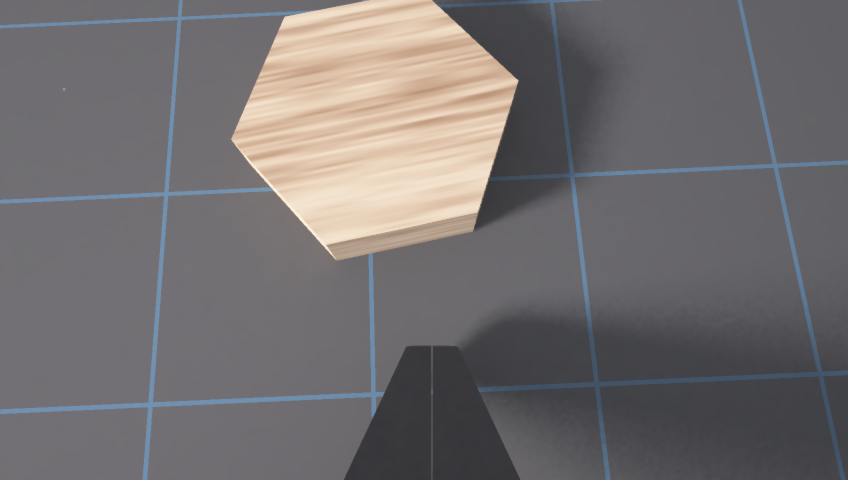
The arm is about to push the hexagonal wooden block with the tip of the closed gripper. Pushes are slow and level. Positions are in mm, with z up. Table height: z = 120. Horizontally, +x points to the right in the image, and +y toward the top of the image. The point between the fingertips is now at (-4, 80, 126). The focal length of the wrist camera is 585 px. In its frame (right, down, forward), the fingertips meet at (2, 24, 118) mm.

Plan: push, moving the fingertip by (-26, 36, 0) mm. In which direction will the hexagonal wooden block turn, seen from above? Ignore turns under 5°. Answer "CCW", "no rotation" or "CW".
CW

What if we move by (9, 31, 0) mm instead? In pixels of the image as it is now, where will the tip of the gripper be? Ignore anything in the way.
(473, 214)

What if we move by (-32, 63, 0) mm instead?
(292, 81)
